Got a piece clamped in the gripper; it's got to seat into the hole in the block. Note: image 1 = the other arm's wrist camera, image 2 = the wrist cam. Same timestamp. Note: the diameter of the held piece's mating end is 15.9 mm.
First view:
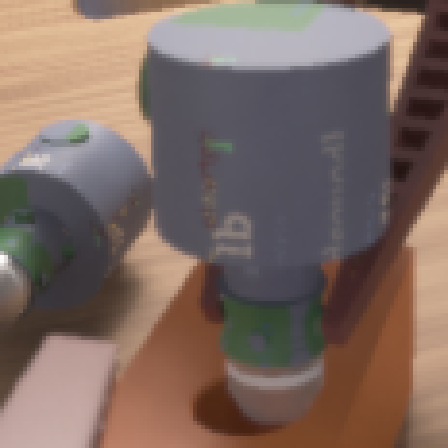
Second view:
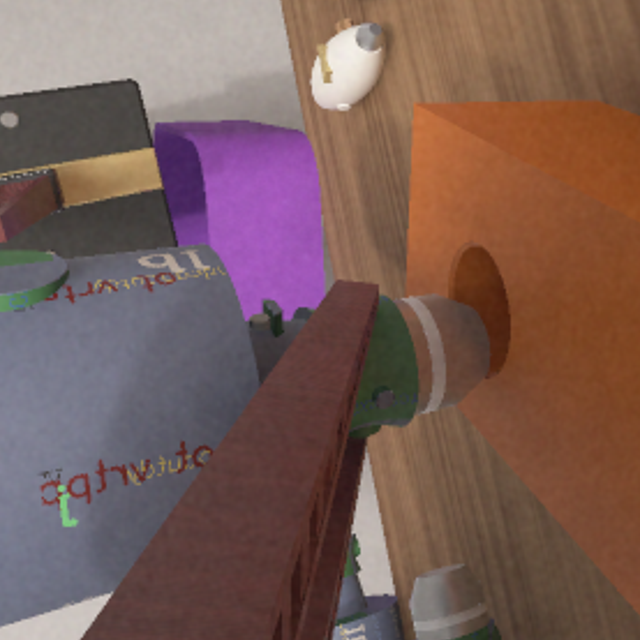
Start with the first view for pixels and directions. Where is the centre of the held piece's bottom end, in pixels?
(275, 406)
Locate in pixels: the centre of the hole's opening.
(245, 403)
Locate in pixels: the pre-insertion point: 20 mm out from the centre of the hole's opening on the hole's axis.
(239, 301)
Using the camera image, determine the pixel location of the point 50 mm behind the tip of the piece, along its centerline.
(269, 125)
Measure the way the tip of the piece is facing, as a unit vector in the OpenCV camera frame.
[-0.01, 0.91, 0.42]
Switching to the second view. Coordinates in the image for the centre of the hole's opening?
(477, 310)
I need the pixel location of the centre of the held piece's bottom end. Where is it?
(470, 343)
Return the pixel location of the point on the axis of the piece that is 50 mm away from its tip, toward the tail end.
(79, 424)
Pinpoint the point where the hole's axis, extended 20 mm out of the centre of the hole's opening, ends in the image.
(338, 331)
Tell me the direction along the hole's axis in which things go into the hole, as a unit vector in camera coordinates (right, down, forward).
[0.86, -0.10, 0.49]
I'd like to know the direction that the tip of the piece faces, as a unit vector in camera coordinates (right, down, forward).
[0.84, -0.12, 0.54]
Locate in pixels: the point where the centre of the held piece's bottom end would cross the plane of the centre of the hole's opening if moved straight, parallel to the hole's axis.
(473, 343)
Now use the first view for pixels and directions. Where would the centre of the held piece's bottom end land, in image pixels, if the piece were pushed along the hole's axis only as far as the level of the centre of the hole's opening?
(275, 408)
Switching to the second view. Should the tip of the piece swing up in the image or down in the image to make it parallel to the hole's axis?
Down
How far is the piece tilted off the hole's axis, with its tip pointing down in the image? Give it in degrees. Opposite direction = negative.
-2
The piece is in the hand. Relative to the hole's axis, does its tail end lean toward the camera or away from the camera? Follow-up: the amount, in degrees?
Toward, 3°
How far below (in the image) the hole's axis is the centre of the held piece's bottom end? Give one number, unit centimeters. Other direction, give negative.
0.5
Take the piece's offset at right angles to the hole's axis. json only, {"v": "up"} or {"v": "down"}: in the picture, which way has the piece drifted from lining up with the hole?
{"v": "down"}
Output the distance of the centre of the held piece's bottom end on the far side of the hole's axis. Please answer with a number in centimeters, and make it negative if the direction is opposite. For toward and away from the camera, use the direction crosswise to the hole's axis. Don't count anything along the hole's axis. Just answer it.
0.3
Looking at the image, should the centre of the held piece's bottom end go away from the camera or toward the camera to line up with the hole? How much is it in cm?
Toward, 0.3 cm
